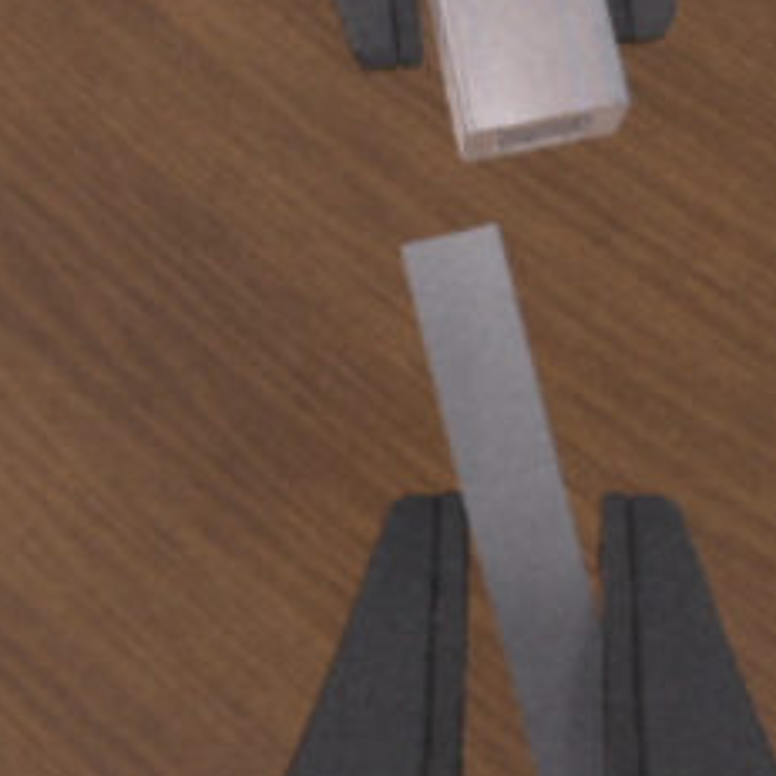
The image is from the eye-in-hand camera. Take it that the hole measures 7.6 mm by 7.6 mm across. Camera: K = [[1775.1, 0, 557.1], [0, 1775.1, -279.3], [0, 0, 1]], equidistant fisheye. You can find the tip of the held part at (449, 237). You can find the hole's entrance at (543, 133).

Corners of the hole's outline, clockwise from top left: (500, 133), (591, 115), (583, 133), (496, 150)
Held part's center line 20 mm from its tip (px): (511, 486)
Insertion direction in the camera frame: [-0.21, -0.90, 0.39]
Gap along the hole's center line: 8.3 mm
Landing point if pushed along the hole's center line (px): (427, 134)
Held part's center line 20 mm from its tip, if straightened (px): (503, 490)
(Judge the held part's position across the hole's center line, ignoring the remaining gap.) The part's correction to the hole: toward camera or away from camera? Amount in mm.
Away from camera, 10.1 mm.
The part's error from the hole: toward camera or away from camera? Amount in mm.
Toward camera, 10.1 mm.
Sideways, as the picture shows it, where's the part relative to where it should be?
Too far left
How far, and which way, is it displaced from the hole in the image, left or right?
9.1 mm left
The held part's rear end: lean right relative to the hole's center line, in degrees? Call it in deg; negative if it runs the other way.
2
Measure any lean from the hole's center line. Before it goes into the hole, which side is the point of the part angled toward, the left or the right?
It's angled toward the left.
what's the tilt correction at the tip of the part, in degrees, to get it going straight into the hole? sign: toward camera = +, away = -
-5°
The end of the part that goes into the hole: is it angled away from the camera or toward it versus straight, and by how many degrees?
Toward the camera, 5°
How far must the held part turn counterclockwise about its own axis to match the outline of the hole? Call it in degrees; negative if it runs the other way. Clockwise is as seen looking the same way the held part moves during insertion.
-2
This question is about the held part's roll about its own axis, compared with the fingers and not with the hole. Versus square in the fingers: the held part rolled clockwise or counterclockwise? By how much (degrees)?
2° clockwise
